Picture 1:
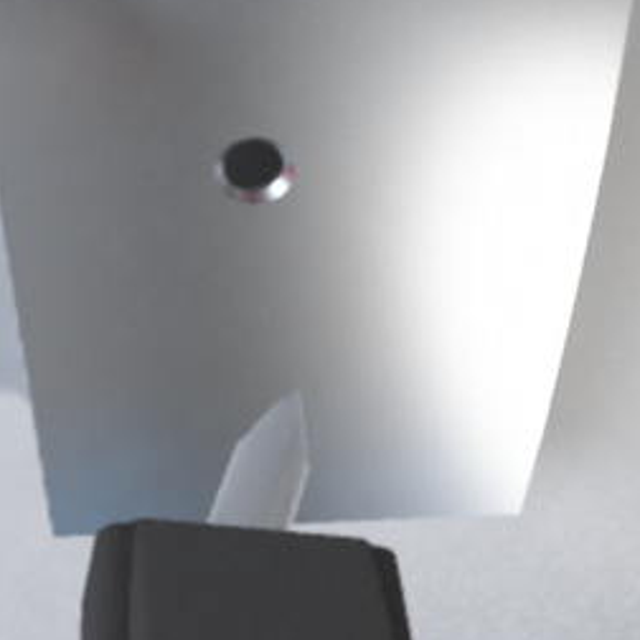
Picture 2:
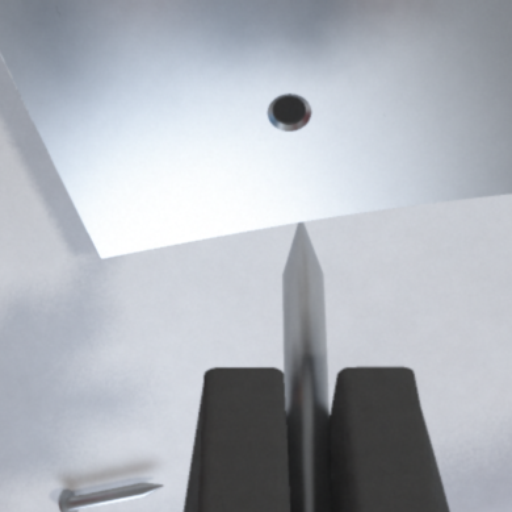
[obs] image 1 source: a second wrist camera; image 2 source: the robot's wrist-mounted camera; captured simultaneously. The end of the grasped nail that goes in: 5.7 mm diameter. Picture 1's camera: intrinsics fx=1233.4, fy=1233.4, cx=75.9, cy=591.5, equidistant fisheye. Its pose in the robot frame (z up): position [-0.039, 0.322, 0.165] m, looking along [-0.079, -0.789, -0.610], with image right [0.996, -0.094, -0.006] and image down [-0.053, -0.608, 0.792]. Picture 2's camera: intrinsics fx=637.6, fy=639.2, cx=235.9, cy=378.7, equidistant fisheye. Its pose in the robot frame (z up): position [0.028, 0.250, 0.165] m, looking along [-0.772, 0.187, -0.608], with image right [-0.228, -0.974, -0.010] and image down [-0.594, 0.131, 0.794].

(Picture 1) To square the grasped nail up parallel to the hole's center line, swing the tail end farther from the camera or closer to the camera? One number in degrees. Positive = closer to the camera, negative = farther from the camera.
-8
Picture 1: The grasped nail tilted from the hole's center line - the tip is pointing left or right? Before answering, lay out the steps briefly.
Tip at [294, 392]
10 mm back along its center line: [266, 474]
If it were straight, that would be at [309, 484]
The difference has a component of 40.3 px left
At about 13.41 px/mm, that's 40.3 / 13.41 = 3.0 mm
Its tail end leans asin(3.0 / 10) = 17° that way, so its tip points right
So: Right
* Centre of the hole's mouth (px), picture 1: [254, 171]
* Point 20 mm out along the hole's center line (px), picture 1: [277, 295]
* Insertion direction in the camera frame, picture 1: [0.01, -0.79, 0.61]
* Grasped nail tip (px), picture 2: [300, 223]
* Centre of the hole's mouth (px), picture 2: [289, 113]
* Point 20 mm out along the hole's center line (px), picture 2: [296, 173]
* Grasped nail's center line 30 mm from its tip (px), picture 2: [307, 430]
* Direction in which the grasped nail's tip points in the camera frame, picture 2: [0.01, -0.95, 0.32]
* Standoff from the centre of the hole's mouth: 32.5 mm
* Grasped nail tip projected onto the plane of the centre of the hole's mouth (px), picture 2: [288, 113]
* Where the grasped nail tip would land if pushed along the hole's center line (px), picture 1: [254, 170]
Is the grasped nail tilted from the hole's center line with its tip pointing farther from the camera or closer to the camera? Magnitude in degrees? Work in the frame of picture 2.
Closer, 19 degrees
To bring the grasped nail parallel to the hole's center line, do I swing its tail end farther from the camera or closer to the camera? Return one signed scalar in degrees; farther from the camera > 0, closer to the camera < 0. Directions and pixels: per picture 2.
-19
